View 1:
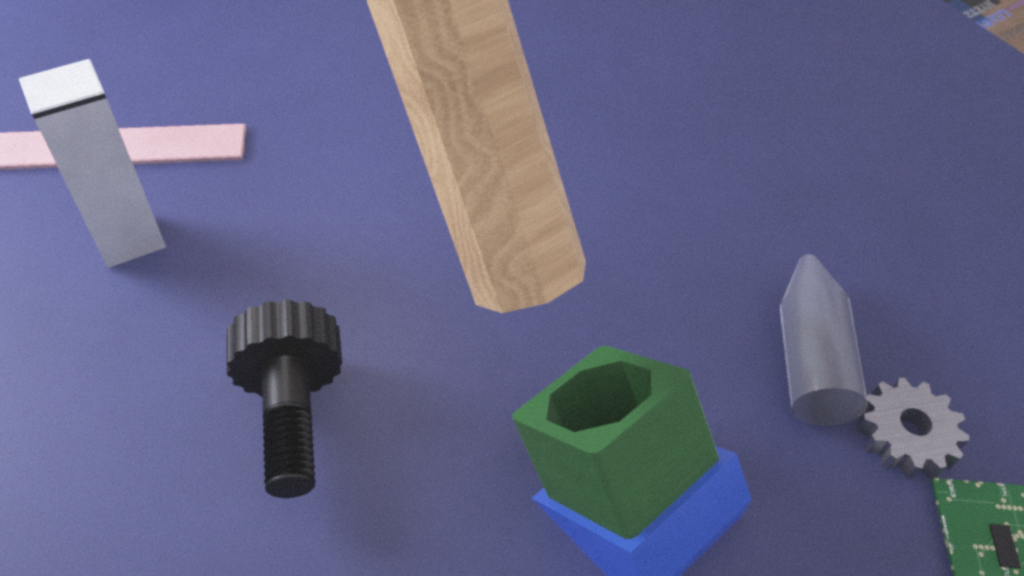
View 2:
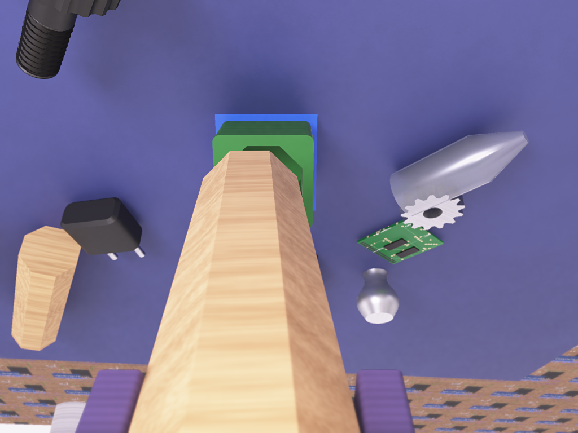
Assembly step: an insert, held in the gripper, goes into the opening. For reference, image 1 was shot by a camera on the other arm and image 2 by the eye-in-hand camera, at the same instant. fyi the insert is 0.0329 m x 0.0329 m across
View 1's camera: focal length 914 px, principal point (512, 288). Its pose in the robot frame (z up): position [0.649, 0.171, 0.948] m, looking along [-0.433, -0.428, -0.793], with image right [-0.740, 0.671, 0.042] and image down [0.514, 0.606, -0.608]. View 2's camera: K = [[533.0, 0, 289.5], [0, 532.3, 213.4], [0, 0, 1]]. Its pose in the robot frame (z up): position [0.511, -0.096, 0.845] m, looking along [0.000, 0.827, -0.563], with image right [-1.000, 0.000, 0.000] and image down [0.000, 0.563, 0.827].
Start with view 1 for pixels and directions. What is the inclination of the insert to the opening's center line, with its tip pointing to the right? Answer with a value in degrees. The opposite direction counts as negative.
-3.7
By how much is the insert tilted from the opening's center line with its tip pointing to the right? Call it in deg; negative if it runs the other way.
-3.7
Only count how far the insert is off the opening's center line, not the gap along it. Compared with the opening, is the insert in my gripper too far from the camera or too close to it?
It's too far from the camera.
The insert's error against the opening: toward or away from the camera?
Away
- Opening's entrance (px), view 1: (598, 394)
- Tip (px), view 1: (531, 282)
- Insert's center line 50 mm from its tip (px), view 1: (479, 125)
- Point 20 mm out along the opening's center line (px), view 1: (577, 341)
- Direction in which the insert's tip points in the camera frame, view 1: [0.30, 0.87, 0.39]
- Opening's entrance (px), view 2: (263, 183)
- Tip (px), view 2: (250, 195)
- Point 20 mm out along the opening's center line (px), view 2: (261, 198)
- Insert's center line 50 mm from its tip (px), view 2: (249, 257)
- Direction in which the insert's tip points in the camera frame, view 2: [-0.06, -0.37, 0.93]
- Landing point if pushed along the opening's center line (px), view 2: (257, 165)
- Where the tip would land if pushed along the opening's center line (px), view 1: (576, 393)
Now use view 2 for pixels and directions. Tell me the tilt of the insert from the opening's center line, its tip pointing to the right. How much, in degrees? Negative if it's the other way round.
-3.7
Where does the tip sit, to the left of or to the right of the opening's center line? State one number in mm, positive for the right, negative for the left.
-4.1
